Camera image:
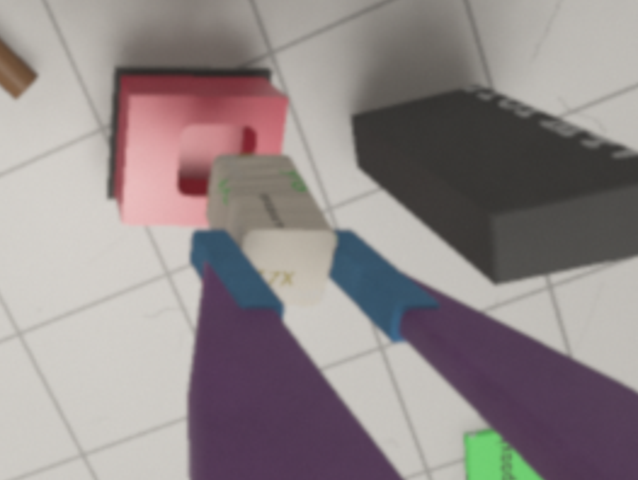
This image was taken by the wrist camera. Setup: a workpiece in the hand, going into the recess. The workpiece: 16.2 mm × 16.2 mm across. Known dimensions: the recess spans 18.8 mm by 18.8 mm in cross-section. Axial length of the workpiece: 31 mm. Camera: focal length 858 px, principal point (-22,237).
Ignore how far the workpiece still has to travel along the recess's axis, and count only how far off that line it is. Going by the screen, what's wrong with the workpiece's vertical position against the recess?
It's high

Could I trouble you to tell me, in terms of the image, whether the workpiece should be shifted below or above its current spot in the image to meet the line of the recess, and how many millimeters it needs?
Below, 4.4 mm

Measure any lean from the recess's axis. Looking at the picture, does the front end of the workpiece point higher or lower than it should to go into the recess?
higher
